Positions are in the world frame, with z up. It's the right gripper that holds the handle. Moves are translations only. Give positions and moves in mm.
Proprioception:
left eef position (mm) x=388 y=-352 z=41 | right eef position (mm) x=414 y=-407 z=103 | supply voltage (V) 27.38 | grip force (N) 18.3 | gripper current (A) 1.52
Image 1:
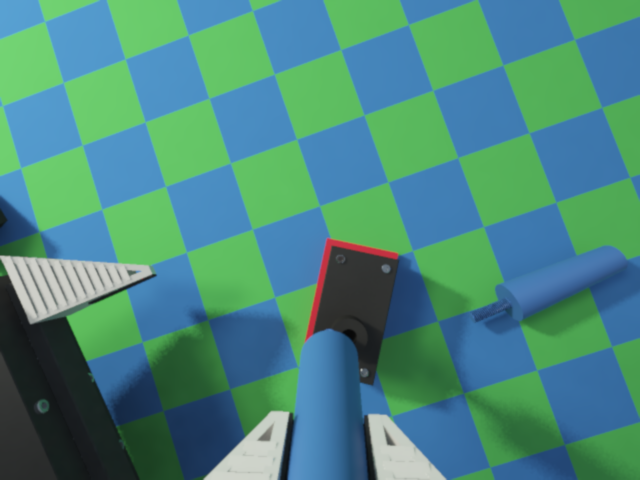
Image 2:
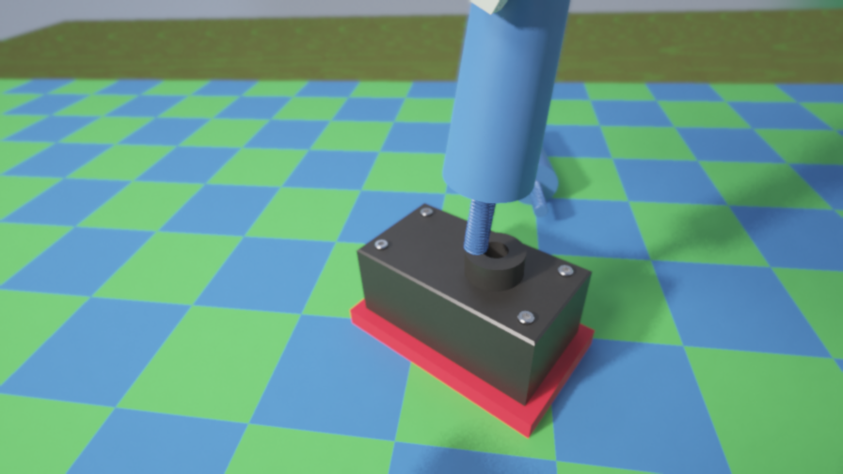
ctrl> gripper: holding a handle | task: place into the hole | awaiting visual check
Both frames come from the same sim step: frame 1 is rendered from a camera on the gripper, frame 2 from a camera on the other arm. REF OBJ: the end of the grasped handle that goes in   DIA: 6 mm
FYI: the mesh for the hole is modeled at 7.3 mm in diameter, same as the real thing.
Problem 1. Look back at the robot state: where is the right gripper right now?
x=414 y=-407 z=103

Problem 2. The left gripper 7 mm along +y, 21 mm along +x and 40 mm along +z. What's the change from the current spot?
x=21 y=7 z=40

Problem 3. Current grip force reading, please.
18.3 N
